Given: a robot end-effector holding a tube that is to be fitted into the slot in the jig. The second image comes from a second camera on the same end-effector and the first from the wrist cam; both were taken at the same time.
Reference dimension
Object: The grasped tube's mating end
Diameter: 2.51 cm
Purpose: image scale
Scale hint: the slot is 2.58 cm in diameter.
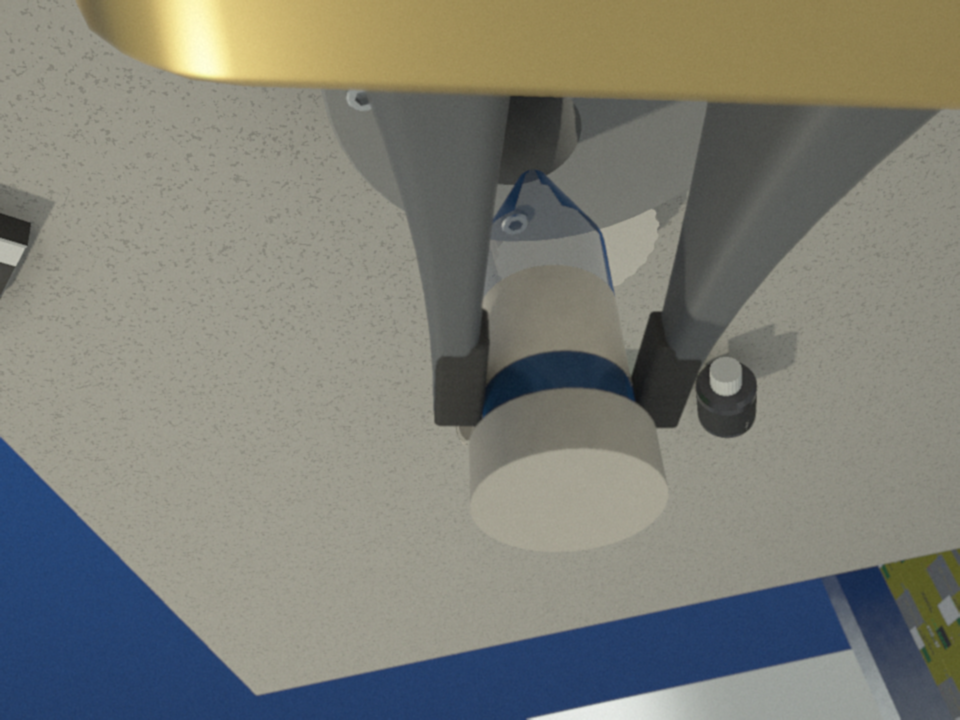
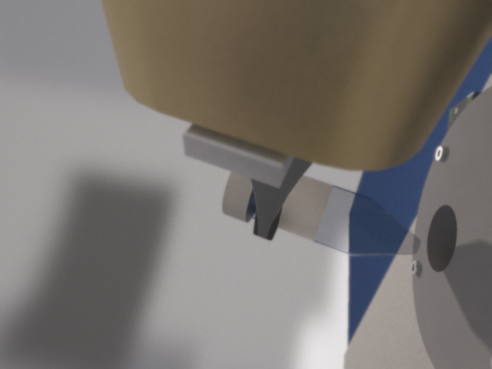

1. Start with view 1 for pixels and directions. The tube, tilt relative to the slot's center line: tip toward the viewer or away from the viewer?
away
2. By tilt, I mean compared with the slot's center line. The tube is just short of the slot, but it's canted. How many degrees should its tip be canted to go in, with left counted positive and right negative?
+7°
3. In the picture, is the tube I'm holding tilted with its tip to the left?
No
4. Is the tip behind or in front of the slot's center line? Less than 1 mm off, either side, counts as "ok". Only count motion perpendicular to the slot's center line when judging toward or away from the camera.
behind
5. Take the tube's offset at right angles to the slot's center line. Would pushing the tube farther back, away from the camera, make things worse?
Yes
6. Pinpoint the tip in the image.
(532, 181)
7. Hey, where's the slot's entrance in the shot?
(521, 138)
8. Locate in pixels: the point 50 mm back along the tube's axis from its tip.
(552, 363)
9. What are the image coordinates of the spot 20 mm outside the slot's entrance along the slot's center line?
(543, 204)
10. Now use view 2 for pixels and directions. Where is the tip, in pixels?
(417, 246)
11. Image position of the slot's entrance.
(440, 237)
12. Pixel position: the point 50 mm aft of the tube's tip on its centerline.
(296, 203)
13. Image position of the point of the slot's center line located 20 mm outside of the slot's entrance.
(386, 228)
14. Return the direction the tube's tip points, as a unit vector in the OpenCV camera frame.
[0.92, 0.33, -0.21]
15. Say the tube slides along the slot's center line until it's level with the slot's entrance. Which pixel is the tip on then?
(434, 249)
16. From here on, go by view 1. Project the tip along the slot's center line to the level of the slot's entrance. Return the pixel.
(525, 160)
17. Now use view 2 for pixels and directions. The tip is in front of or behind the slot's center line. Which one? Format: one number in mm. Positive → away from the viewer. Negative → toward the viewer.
4.1
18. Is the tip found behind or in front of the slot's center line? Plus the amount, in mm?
behind, 4.1 mm
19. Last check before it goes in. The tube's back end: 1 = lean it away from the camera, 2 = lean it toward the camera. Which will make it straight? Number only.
2
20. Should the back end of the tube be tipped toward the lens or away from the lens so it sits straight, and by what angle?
Toward the lens, 2°
